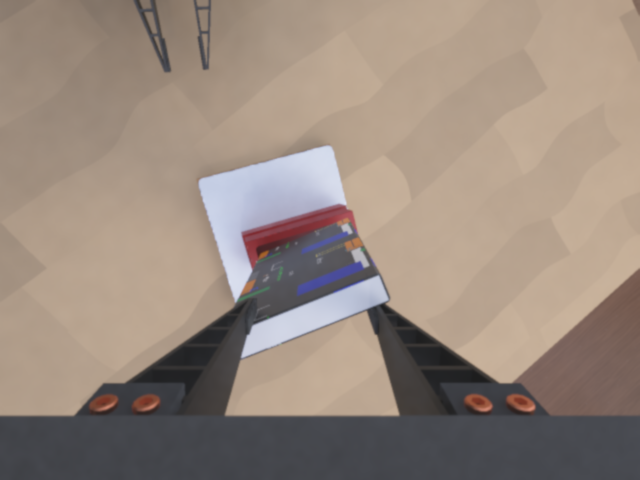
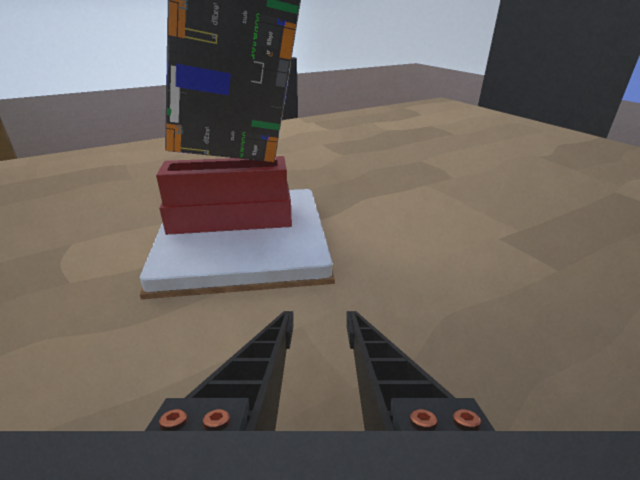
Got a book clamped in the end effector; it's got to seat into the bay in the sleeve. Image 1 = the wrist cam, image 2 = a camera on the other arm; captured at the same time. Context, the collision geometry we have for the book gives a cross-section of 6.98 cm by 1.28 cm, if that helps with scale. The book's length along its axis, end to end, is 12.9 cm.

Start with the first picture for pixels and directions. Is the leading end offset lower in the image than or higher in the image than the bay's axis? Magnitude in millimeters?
0 mm
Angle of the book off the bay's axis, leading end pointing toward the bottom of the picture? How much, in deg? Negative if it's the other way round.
-3
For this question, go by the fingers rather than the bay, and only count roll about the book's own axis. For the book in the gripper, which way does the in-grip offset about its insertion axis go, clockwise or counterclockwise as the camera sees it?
counterclockwise
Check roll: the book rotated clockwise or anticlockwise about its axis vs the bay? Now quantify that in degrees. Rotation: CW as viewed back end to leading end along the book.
8° anticlockwise
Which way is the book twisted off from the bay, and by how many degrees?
Counterclockwise, 8°
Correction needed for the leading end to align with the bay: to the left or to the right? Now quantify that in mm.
0 mm
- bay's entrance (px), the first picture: [304, 242]
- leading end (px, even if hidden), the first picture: [307, 243]
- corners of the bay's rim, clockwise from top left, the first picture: [254, 247], [347, 219], [352, 238], [260, 266]
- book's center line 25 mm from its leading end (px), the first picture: [306, 252]
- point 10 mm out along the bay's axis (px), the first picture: [307, 244]
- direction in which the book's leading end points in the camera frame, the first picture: [0.00, -0.19, 0.98]
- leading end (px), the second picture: [221, 153]
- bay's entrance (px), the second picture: [223, 164]
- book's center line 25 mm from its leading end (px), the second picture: [225, 115]
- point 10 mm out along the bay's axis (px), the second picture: [222, 150]
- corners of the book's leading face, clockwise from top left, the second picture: [165, 144], [271, 156], [274, 162], [165, 150]
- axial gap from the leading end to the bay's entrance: 8 mm
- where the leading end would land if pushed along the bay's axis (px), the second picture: [223, 164]
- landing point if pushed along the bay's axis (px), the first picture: [305, 242]
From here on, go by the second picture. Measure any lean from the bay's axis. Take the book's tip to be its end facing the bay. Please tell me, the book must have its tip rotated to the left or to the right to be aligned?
To the right.
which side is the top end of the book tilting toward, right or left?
right
